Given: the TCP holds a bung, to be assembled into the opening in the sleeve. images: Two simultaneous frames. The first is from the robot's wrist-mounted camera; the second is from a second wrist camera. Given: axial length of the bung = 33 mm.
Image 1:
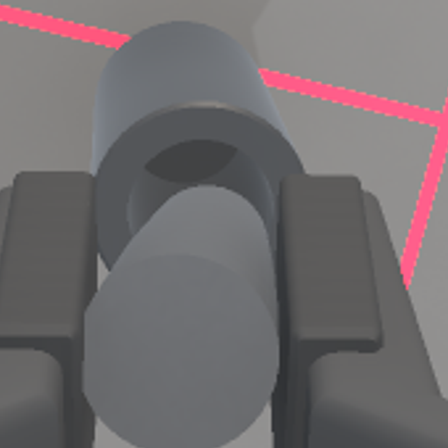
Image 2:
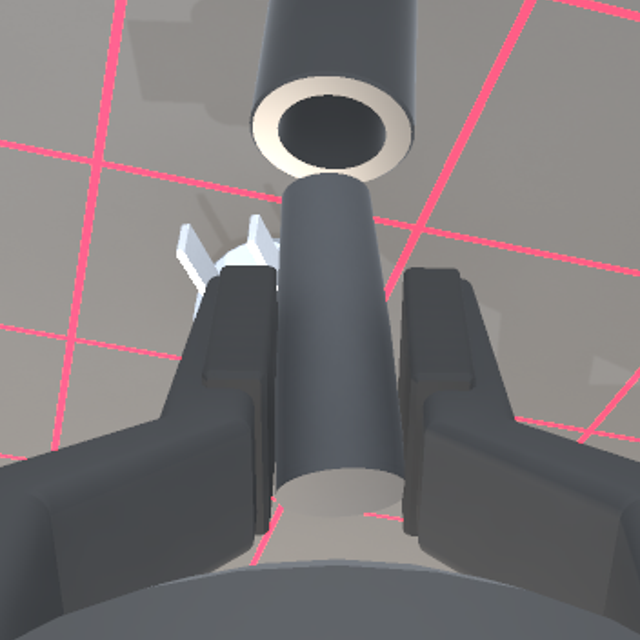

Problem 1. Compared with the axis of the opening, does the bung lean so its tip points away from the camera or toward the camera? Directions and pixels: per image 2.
toward
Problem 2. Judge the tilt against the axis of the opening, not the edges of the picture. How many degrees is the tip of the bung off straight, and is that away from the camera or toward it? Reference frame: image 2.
5°, toward the camera
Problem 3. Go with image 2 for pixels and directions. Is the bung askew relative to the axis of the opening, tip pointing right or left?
left
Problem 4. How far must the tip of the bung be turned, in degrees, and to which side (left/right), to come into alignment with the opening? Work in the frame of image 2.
7 degrees, right
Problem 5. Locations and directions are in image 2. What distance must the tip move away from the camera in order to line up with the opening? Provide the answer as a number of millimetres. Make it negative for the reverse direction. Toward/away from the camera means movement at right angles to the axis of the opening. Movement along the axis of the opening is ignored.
0
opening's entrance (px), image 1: [201, 210]
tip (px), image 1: [207, 245]
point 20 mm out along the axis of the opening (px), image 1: [215, 284]
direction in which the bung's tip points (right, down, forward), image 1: [0.04, -0.04, 1.00]
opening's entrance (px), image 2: [331, 133]
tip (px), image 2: [326, 198]
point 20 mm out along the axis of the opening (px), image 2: [319, 273]
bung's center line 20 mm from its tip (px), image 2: [335, 364]
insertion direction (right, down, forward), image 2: [0.04, -0.73, 0.69]
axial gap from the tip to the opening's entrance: 10 mm
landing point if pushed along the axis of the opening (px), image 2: [331, 132]
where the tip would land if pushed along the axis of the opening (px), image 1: [201, 211]
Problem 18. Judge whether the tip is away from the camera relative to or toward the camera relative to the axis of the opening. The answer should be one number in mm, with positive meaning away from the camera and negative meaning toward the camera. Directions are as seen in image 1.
0
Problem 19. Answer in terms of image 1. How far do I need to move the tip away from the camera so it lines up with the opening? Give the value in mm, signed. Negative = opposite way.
0
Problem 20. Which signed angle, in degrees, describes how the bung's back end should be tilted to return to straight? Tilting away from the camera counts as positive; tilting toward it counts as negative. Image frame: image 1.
+7°
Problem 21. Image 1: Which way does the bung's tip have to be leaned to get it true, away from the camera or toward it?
Toward
